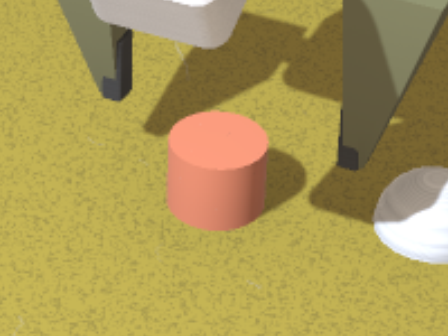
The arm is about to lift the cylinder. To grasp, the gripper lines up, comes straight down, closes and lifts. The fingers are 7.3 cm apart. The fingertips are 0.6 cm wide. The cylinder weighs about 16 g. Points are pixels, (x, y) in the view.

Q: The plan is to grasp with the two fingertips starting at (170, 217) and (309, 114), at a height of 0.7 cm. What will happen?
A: It's held firmly, and lifts cleanly.
